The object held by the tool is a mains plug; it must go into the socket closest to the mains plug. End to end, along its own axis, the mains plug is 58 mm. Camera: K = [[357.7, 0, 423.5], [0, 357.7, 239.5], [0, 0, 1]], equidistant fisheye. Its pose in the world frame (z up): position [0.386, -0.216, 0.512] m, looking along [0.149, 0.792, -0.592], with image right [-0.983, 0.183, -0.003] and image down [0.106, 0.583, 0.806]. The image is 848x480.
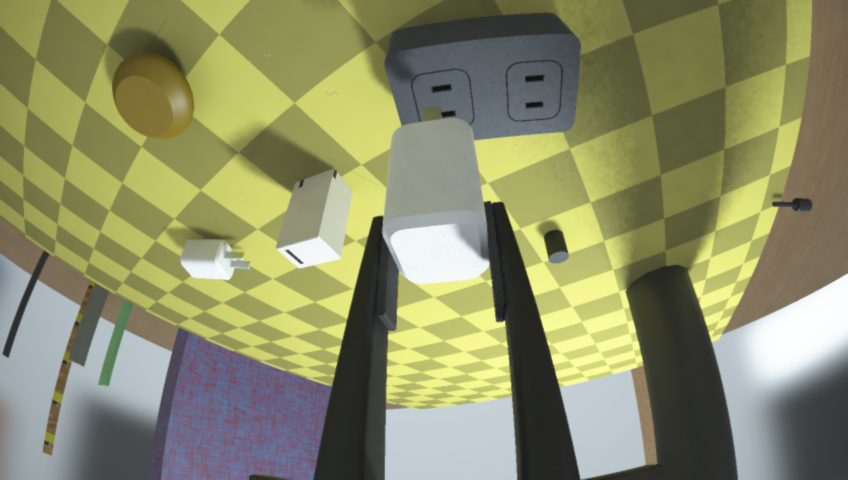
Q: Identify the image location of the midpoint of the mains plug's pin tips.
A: (434, 122)
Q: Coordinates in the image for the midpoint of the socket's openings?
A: (443, 101)
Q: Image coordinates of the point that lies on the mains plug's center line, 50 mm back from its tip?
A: (438, 233)
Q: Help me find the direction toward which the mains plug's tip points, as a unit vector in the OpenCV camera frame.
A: [0.00, -0.81, 0.59]
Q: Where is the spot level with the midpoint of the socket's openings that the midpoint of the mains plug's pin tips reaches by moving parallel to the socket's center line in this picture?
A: (434, 97)
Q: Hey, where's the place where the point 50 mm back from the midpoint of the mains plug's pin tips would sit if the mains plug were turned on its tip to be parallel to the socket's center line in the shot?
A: (438, 232)
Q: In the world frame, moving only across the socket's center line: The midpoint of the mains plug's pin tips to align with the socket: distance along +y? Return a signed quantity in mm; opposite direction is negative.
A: 2.8
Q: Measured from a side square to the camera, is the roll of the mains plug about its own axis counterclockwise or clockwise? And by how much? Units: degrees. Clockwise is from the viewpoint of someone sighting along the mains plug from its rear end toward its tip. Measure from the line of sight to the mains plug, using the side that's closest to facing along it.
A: Counterclockwise, 8°
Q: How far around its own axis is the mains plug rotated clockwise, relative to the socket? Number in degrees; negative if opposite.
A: 0
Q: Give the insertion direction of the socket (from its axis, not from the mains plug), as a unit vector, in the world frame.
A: [0.00, 0.00, -1.00]
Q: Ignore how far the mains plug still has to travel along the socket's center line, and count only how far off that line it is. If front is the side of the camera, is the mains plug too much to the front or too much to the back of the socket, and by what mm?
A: Too much to the front, 2.4 mm.
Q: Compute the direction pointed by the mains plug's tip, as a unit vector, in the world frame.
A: [0.00, -0.01, -1.00]
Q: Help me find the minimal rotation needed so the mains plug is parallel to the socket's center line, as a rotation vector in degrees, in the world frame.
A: [1, 0, 0]
